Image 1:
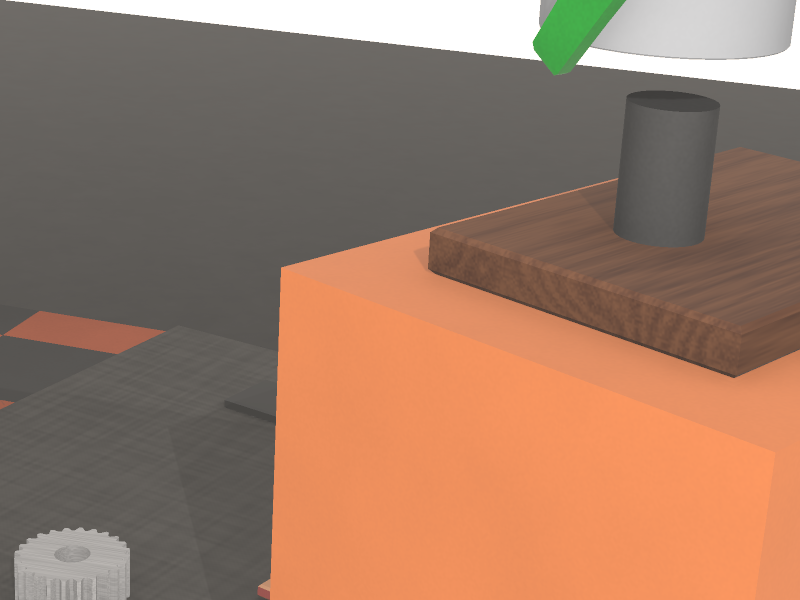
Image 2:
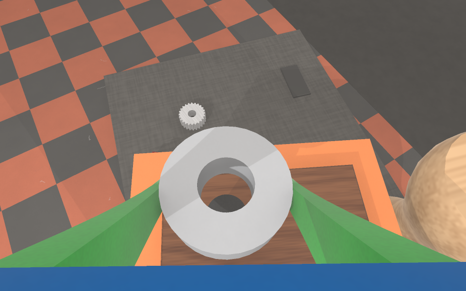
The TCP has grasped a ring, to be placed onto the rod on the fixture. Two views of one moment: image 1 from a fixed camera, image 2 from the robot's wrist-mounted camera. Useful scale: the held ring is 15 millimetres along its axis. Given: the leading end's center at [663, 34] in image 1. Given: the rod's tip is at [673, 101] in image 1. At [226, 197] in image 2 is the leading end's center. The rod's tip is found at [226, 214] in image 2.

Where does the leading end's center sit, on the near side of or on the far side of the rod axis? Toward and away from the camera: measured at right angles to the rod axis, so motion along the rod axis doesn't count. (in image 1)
far side
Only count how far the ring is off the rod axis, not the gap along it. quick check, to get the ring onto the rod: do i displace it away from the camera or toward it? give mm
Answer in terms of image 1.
toward the camera, 2 mm
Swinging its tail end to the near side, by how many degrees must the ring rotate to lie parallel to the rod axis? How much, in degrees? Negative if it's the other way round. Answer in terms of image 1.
0
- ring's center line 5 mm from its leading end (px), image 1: [666, 5]
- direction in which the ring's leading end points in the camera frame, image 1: [-0.06, 0.94, 0.33]
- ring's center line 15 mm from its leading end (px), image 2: [226, 183]
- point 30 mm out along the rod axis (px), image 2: [226, 191]
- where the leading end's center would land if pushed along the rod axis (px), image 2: [226, 205]
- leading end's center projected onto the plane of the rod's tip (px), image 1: [656, 96]
